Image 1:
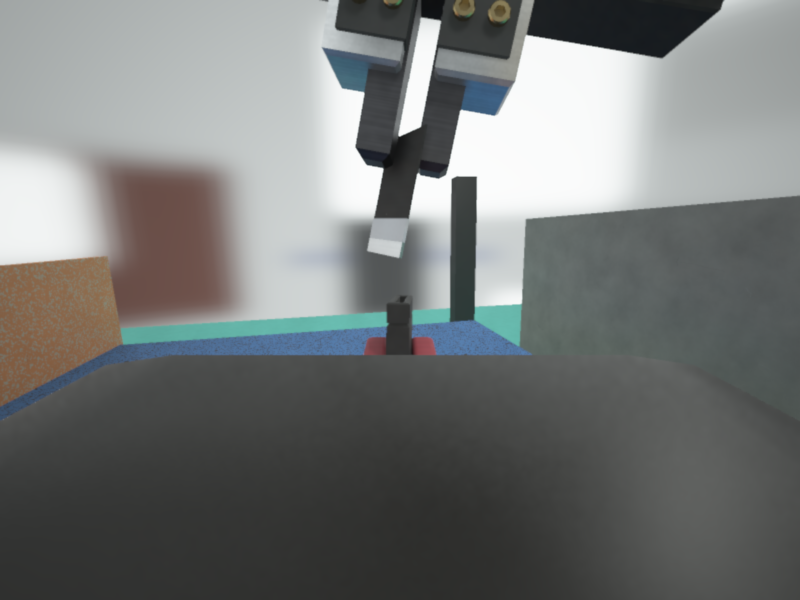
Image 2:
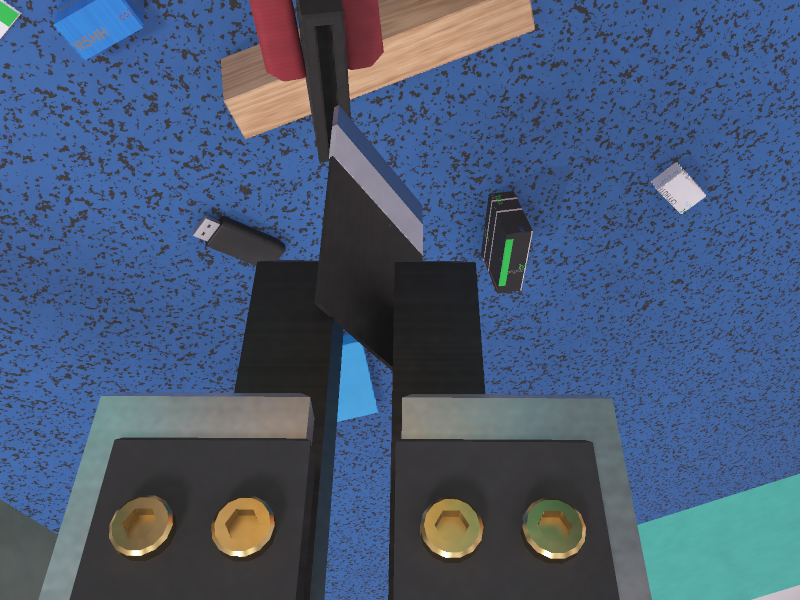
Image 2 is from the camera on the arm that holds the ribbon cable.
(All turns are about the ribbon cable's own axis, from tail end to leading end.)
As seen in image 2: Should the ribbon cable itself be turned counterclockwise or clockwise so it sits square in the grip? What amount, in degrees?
clockwise, 31.9°
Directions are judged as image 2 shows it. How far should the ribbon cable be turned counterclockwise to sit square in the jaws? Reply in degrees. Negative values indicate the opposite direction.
-31.9
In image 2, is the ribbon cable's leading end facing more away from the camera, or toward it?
away
